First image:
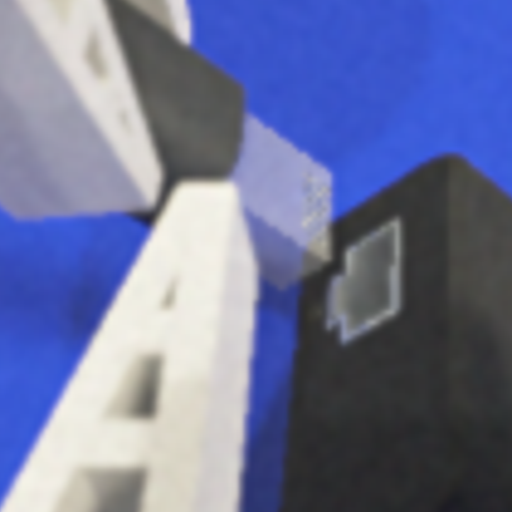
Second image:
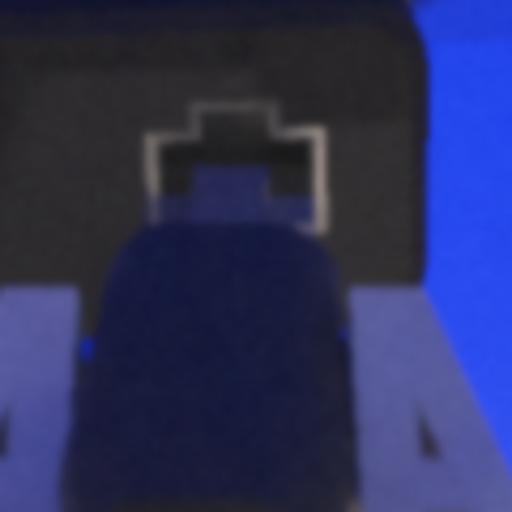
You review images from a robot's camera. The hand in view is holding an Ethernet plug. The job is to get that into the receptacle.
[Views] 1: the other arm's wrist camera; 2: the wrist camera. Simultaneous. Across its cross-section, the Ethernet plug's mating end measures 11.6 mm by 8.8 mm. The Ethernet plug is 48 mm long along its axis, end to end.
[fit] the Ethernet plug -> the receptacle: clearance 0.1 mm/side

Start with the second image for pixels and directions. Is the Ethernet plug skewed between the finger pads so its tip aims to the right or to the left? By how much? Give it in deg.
2° right
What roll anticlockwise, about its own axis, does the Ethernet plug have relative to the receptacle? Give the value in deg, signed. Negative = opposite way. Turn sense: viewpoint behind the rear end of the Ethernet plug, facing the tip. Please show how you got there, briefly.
Across its tip, its midline runs from (149, 238) to (314, 240)
Matched to the receptacle, that would run from (149, 241) to (314, 238)
So it's rolled about 2° clockwise
So: -2
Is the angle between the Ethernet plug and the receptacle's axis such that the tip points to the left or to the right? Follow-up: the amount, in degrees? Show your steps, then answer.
Tip at (231, 239)
30 mm back along its center line: (213, 429)
If it were straight, that would be at (239, 425)
The difference has a component of 25.9 px to the left
At about 18.0 px/mm, that's 25.9 / 18.0 = 1.4 mm
Its rear end leans asin(1.4 / 30) = 3° that way, so its tip points to the right
So: 3° right
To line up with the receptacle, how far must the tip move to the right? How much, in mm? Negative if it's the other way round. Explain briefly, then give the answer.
Tip at (231, 239), receptacle at (236, 183)
Gap along the axis ≈ 10.0 mm
Pushed straight in, it lands at (229, 193)
Its miss has a component of 7.5 px to the left
Scale that way ≈ 13.39 px/mm
Offset = 7.5 / 13.39 = 0.6 mm
So: 0.6
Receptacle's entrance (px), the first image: (370, 279)
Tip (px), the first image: (309, 232)
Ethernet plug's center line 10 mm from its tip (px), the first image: (236, 183)
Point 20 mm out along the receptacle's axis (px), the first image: (231, 180)
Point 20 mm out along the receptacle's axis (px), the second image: (241, 280)
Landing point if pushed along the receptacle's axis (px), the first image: (376, 280)
